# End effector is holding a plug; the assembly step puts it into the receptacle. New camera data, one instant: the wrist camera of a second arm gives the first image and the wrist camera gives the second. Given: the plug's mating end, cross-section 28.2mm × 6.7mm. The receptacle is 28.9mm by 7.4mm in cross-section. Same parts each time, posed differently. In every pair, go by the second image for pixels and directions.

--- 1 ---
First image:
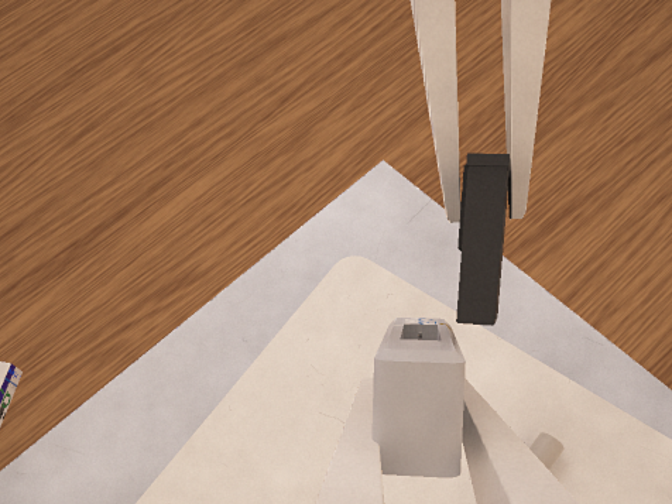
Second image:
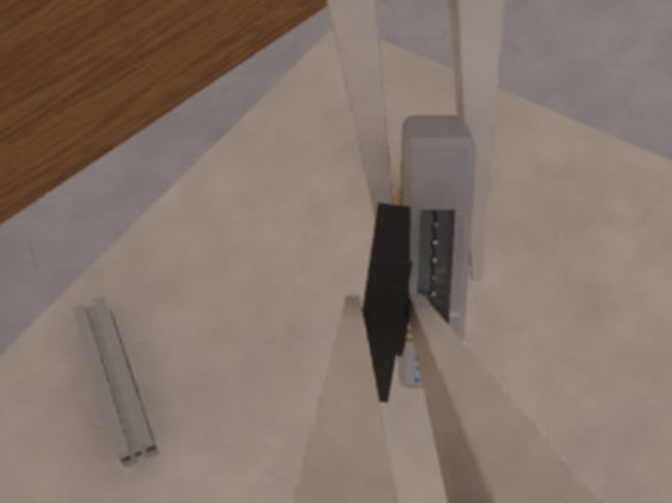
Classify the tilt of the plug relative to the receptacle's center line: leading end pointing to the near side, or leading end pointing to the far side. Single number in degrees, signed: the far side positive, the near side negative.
-2
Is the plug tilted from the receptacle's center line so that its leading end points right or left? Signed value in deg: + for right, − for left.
2
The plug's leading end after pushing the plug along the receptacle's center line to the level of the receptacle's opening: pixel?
(384, 258)
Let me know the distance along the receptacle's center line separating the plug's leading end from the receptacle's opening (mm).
2.8 mm

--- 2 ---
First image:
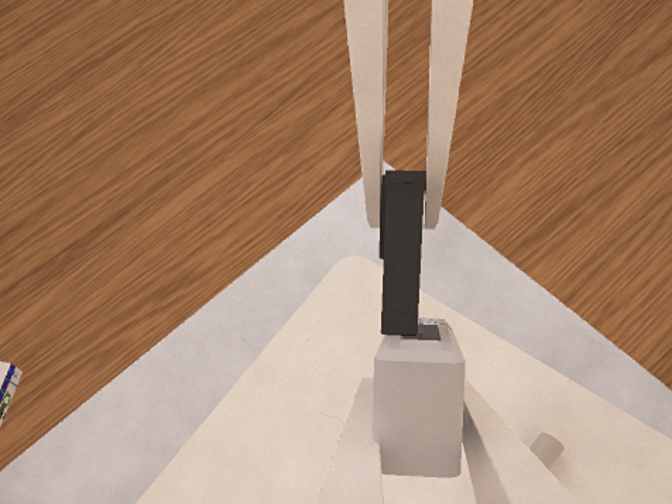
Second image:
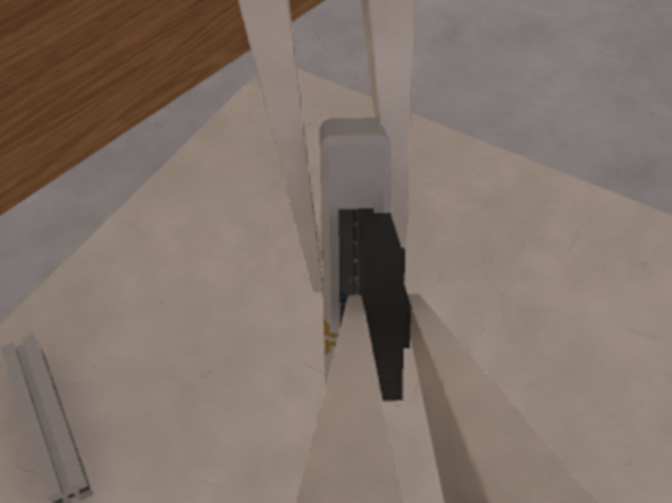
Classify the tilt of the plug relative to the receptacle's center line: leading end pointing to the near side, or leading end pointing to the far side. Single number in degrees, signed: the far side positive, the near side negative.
3
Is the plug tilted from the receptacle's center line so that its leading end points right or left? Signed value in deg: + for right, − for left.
0
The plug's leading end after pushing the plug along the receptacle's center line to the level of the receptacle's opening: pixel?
(374, 273)
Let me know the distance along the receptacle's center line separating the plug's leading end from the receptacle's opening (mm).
1.2 mm
